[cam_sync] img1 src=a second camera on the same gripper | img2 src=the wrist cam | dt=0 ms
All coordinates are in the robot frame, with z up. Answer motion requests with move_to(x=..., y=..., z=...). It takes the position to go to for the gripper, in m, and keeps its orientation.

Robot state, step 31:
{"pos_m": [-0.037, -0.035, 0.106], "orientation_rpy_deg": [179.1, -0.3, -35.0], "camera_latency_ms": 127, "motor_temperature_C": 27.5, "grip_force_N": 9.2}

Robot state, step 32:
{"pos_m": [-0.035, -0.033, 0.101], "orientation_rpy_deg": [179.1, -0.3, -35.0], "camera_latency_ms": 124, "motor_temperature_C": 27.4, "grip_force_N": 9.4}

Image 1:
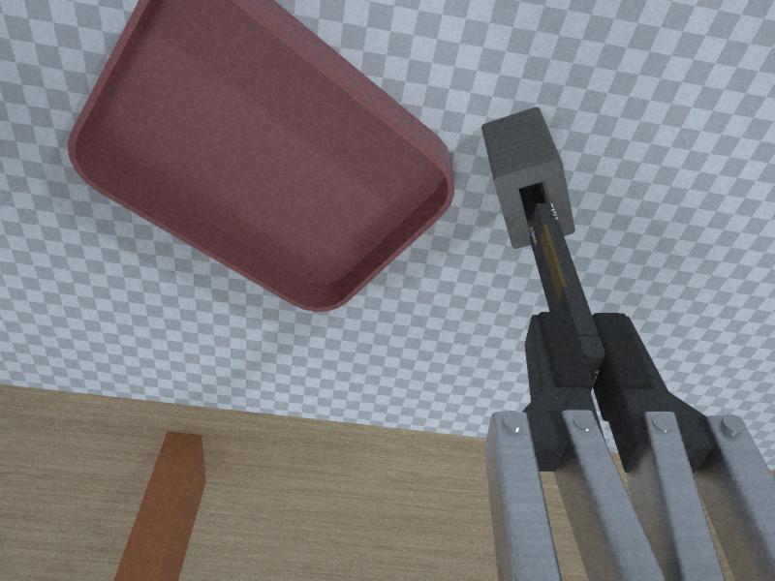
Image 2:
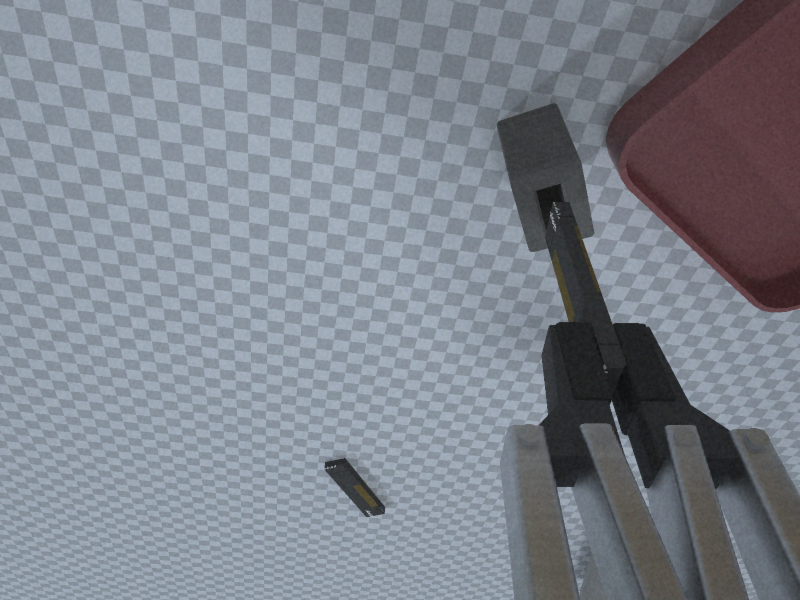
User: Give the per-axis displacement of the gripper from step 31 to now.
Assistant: [0.002, 0.002, -0.005]

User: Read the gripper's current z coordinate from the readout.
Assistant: 0.101
